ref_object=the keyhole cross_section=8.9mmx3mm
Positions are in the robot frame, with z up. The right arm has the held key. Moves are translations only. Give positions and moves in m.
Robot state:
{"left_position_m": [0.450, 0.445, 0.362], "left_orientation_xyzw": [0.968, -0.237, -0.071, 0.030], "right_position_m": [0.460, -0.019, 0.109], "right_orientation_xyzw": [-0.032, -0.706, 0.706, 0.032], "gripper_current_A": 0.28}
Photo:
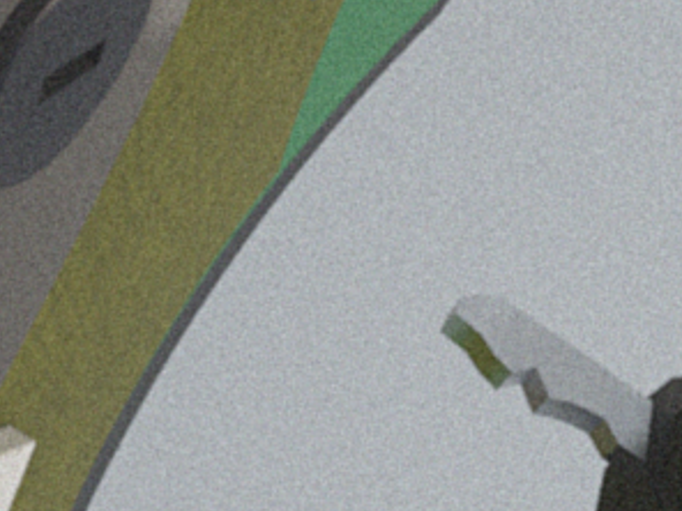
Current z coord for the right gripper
0.109

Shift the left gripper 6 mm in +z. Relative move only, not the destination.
[0.000, 0.000, 0.006]

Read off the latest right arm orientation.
[-0.032, -0.706, 0.706, 0.032]

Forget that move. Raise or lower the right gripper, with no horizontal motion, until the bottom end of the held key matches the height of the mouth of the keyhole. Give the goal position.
[0.460, -0.019, 0.066]
